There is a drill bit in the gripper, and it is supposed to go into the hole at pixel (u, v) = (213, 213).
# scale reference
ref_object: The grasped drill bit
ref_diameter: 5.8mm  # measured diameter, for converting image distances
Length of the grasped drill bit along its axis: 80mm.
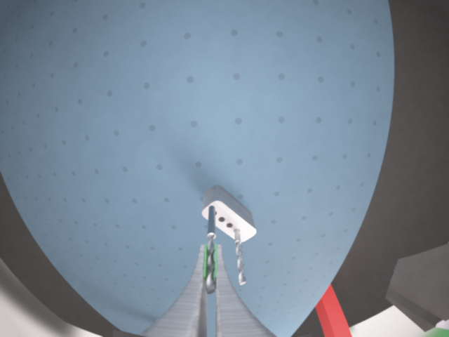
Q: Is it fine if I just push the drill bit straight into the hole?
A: Not yet. Tilt the drill bit's tail end 3° farther from the camera, pivoting on its leading end. Shift the drill bit 1.4 mm right and 12.6 mm farther from the camera. Then push it straight in.
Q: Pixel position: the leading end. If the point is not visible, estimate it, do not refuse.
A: (212, 207)
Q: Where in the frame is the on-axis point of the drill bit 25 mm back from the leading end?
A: (211, 226)
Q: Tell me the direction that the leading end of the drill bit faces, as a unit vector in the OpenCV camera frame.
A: [-0.05, -0.37, 0.93]
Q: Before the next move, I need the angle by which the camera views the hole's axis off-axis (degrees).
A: 38
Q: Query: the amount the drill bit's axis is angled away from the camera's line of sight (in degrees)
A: 33
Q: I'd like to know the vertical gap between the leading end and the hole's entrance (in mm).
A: 8.9
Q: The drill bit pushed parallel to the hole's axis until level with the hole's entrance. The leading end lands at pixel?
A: (212, 201)
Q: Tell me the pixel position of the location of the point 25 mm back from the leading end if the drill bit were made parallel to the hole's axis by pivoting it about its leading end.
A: (211, 228)
